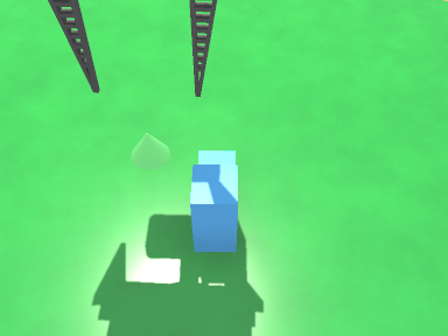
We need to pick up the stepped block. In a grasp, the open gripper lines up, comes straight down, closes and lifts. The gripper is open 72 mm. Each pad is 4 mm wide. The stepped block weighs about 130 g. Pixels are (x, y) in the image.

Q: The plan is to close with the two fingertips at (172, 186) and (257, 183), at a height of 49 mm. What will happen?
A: It's held firmly, and lifts cleanly.
